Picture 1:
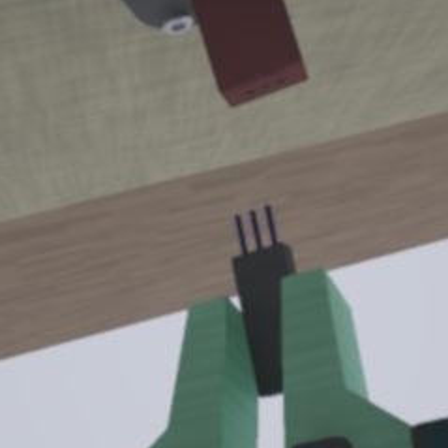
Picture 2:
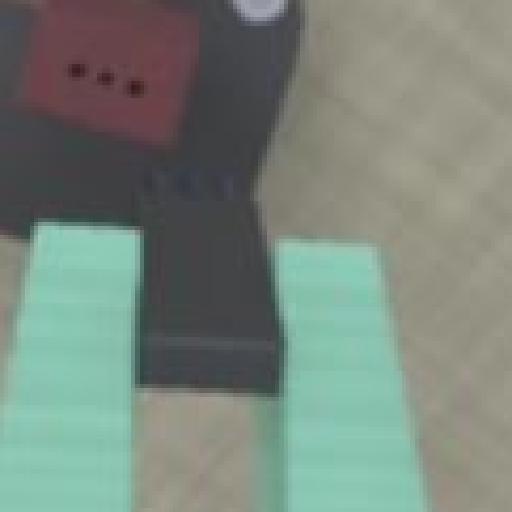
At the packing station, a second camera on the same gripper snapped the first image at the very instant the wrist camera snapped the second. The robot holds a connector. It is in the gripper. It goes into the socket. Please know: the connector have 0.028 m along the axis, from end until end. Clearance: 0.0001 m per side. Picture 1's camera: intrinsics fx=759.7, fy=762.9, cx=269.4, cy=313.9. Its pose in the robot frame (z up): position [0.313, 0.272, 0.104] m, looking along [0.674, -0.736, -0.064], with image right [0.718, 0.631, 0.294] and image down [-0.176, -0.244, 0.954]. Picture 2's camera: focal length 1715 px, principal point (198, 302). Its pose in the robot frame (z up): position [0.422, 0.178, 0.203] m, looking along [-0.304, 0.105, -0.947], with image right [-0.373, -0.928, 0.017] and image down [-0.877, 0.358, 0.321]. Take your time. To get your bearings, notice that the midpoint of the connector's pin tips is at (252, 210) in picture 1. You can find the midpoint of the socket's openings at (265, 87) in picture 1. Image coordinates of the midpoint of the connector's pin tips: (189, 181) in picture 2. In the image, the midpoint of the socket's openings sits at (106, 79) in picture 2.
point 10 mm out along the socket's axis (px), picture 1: (284, 147)
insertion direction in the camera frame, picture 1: [-0.29, -0.95, 0.06]
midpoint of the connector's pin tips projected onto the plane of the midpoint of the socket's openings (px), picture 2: (186, 126)
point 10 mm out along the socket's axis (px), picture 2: (101, 106)
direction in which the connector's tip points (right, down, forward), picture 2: [-0.05, -0.45, 0.89]

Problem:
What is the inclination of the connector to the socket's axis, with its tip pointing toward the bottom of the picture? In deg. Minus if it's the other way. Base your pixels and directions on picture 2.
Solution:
-8

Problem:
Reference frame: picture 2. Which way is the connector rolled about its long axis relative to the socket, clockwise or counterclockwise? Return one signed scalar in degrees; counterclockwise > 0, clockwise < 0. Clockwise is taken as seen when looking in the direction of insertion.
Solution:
12
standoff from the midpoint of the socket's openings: 18 mm

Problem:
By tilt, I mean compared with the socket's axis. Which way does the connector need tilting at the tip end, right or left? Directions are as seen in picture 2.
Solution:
Right
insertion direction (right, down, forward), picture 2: [-0.02, -0.32, 0.95]

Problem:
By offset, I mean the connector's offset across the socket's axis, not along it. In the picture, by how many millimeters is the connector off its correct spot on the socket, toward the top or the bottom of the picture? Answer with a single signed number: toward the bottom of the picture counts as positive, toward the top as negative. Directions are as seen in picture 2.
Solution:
+4 mm

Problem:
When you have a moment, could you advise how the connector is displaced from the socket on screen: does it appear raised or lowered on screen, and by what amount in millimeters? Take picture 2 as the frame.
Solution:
Lowered, 4 mm
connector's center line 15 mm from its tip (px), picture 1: (271, 305)
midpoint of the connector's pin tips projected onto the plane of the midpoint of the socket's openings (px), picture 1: (218, 100)
